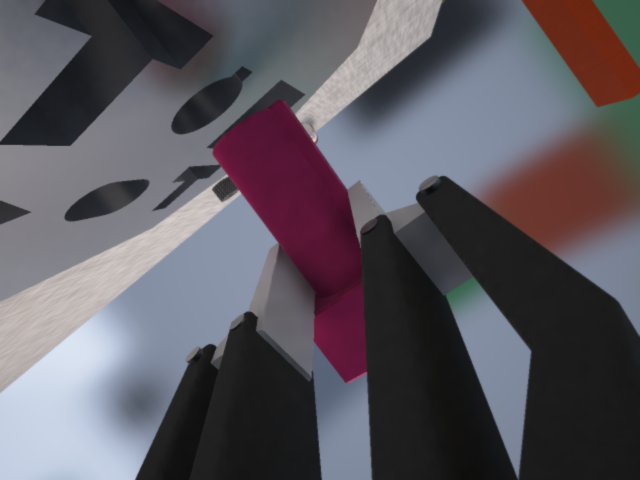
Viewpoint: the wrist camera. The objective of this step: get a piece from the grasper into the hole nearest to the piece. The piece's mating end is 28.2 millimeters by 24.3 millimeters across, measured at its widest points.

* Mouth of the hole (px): (207, 106)
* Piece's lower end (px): (241, 129)
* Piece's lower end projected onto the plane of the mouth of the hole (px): (217, 97)
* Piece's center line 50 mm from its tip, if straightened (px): (337, 255)
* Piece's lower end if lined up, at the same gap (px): (232, 138)

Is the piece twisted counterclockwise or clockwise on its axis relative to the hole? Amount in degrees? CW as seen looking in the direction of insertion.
Clockwise, 2 deg

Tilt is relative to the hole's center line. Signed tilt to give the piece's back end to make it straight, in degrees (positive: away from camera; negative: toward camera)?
-6°

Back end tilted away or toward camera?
away

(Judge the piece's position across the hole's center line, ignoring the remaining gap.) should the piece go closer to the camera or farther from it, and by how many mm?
farther from the camera, 1.4 mm

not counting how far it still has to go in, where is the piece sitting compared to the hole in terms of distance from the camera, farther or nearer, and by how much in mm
nearer, 1.4 mm

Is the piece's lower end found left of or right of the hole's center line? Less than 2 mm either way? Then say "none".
Right

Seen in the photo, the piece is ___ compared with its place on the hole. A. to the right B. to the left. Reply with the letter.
A
